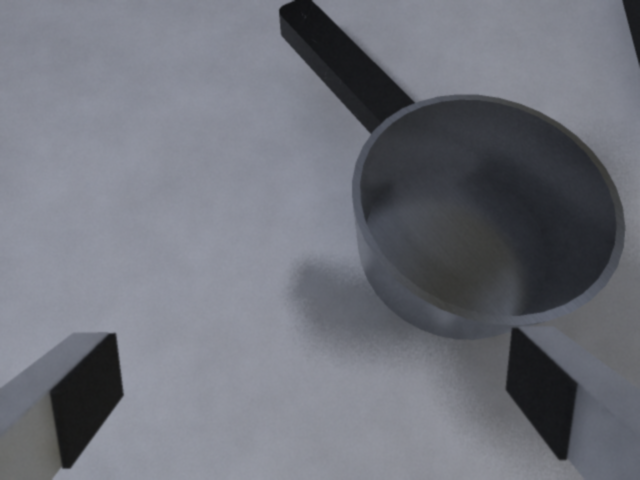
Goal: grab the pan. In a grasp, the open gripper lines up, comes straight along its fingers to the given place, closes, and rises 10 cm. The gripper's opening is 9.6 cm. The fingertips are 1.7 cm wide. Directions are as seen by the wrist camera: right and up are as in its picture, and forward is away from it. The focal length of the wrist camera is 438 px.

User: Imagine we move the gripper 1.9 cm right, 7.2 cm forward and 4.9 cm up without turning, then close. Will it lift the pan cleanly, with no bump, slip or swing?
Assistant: No
